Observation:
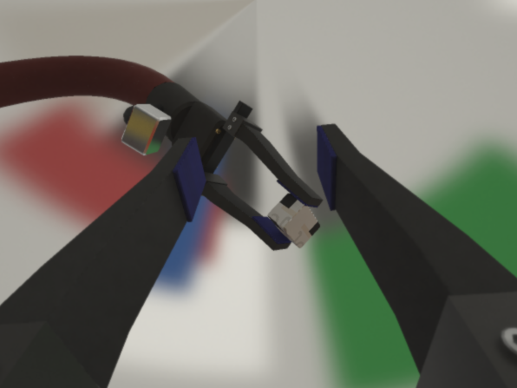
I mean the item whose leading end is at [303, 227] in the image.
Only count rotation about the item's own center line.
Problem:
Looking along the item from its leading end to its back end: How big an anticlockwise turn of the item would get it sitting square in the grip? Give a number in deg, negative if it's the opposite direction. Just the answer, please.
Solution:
23

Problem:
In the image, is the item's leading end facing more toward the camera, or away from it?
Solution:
toward
